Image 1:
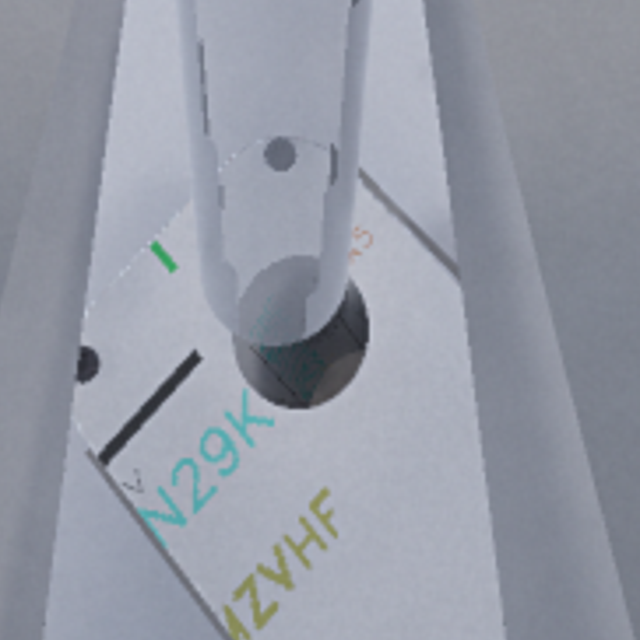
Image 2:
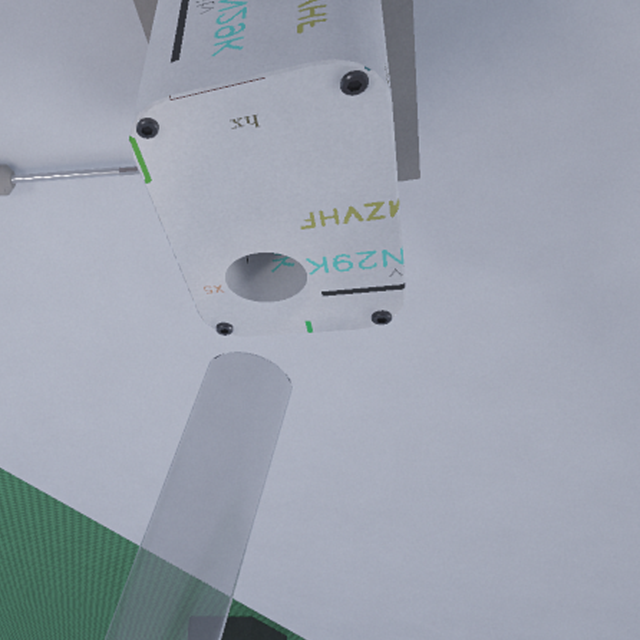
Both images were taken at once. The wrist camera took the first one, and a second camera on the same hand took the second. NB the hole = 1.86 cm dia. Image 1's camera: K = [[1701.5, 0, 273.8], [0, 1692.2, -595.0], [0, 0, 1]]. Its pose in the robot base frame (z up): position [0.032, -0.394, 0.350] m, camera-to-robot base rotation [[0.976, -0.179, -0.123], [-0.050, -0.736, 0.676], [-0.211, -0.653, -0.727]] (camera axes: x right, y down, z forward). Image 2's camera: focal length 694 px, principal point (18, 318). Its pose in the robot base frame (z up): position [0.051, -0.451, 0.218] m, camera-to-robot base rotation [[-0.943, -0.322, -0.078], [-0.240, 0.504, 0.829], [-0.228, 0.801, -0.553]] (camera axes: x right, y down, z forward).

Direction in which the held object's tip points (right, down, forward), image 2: [0.43, -0.73, 0.52]
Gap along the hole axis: 0.028 m
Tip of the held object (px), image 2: (250, 376)
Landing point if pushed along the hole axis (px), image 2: (255, 275)

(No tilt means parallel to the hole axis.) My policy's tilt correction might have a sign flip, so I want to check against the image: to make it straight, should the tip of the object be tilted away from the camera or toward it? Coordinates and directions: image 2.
The tip should be tilted toward the camera.

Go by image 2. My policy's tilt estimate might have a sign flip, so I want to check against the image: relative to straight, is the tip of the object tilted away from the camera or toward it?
The tip is tilted away from the camera.
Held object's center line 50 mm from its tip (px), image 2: (177, 594)
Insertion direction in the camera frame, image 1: [0.21, 0.65, 0.73]
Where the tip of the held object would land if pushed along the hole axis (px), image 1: (319, 327)

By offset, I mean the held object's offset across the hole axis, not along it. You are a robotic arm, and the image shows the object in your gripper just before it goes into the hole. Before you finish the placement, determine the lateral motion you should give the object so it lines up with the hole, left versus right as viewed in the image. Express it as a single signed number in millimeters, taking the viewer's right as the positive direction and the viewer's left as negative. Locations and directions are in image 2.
+2 mm

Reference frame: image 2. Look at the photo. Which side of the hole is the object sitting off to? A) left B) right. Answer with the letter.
A
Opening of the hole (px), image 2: (265, 278)
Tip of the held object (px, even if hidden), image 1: (274, 266)

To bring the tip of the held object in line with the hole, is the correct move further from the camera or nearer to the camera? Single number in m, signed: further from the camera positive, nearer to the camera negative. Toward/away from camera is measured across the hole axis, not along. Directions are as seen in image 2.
+0.001

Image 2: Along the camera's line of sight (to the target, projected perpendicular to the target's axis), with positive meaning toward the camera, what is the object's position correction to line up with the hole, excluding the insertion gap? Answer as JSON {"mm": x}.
{"mm": -1}
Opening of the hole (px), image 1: (300, 330)

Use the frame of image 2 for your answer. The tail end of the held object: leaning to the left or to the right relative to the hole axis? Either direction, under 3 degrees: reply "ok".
Left
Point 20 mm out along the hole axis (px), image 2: (262, 347)
